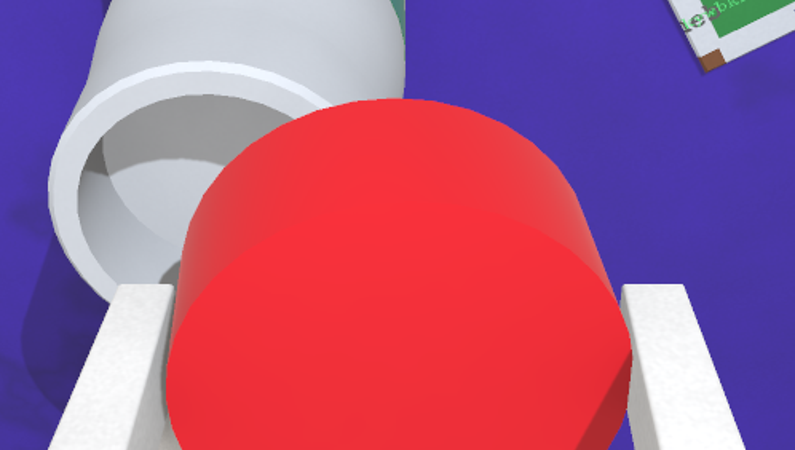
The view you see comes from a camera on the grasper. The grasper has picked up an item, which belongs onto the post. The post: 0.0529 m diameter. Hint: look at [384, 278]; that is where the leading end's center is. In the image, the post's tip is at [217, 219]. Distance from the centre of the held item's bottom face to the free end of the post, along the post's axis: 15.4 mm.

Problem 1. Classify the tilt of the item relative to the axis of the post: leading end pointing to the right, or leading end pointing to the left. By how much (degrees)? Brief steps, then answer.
Leading end at [384, 278]
20 mm back along its center line: [395, 373]
If it were straight, that would be at [382, 375]
The difference has a component of 12.6 px to the right
At about 7.97 px/mm, that's 12.6 / 7.97 = 1.6 mm
Its tail end leans asin(1.6 / 20) = 5° that way, so its leading end points to the left
Final answer: left, 5°
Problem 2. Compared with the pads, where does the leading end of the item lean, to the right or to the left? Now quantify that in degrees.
left, 6°
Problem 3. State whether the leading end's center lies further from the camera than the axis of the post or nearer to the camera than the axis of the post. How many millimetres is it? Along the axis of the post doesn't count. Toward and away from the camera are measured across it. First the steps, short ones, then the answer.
Leading end at [384, 278], post at [217, 219]
Gap along the axis ≈ 15.4 mm
Pushed straight on, it lands at [386, 215]
Its miss has a component of 25.0 px nearer to the camera
Scale that way ≈ 5.39 px/mm
Offset = 25.0 / 5.39 = 4.6 mm
Final answer: nearer, 4.6 mm
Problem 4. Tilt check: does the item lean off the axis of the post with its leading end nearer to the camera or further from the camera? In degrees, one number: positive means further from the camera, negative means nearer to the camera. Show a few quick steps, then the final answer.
Leading end at [384, 278]
20 mm back along its center line: [395, 373]
If it were straight, that would be at [382, 375]
The difference has a component of 3.6 px nearer to the camera
At about 5.97 px/mm, that's 3.6 / 5.97 = 0.6 mm
Its tail end leans asin(0.6 / 20) = 2° that way, so its leading end points further from the camera
Final answer: 2
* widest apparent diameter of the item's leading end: 409 px
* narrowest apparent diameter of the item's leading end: 326 px
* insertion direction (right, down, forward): [0.08, -0.57, 0.82]
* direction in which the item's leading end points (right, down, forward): [-0.01, -0.55, 0.84]
